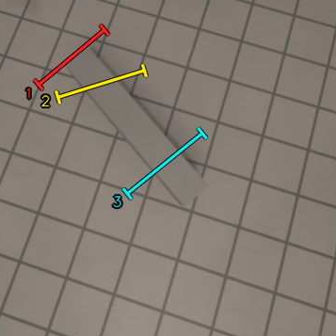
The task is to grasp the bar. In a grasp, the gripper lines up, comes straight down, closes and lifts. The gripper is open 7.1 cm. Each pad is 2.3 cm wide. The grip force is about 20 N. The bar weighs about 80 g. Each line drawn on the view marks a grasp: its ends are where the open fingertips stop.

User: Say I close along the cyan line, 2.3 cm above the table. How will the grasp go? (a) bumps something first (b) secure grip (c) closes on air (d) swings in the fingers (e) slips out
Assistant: b
